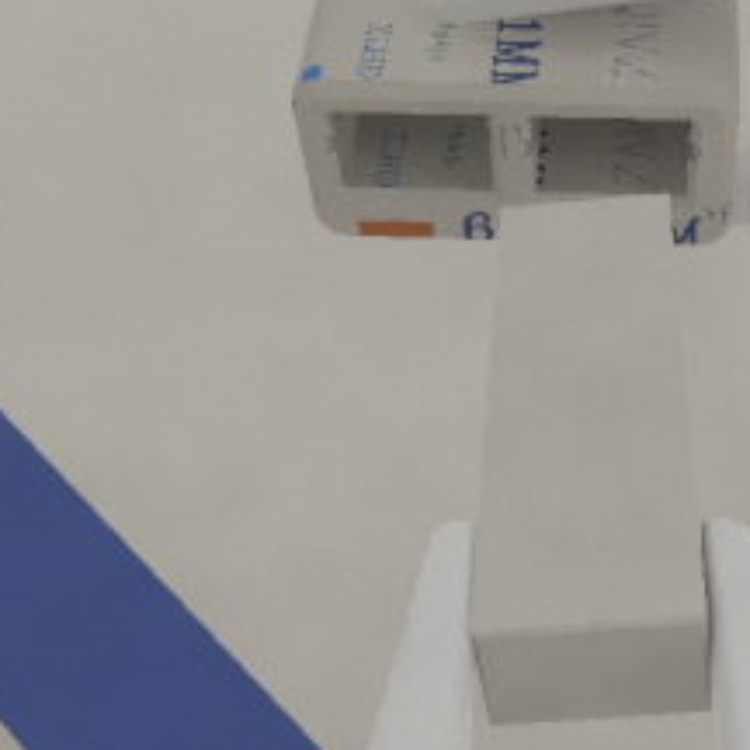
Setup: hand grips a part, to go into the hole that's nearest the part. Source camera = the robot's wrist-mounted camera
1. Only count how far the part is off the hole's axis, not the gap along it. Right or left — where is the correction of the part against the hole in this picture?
Right
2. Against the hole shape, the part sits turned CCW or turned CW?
CCW
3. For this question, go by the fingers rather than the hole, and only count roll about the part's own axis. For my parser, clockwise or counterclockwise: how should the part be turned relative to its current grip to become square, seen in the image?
clockwise
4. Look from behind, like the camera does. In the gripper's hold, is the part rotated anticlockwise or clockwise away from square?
It's rotated anticlockwise by 5 degrees.
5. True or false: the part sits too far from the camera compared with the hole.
False
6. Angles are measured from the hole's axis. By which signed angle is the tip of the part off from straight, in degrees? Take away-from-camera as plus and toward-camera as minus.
+13°
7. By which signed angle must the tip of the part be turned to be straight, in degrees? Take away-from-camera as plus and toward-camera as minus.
-13°
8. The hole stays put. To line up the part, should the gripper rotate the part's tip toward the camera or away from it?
Rotate the tip 13° toward the camera.
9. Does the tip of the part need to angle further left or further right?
Further right
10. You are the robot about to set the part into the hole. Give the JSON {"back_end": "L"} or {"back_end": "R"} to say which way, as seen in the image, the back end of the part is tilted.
{"back_end": "R"}
